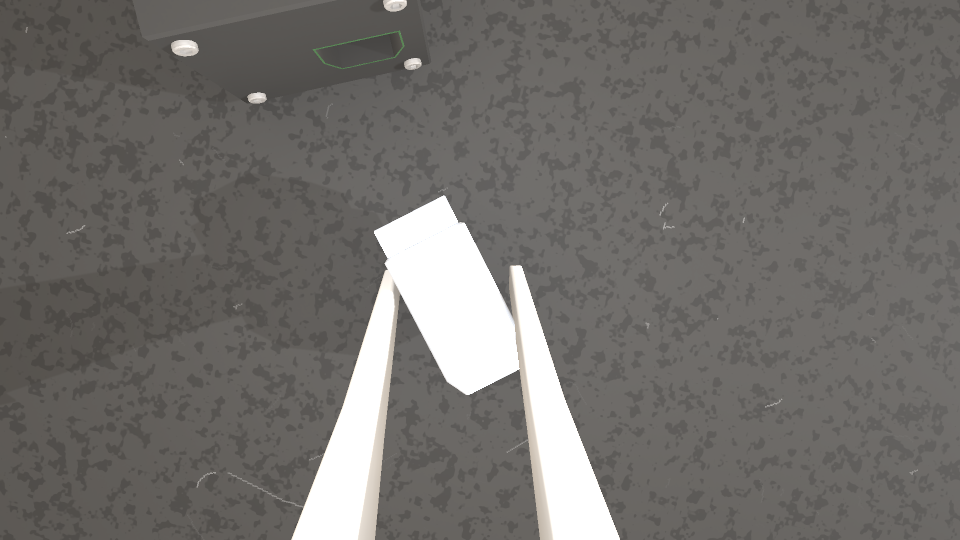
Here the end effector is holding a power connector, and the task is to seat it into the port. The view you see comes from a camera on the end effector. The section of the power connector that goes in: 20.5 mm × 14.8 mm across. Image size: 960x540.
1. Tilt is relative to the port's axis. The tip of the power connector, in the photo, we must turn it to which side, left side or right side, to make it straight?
right

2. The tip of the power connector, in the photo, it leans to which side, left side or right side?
left

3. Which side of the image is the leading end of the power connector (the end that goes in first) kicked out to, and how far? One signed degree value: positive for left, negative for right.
14°

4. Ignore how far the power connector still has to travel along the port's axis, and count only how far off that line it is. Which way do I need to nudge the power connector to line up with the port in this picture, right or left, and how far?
Left, 2.8 mm
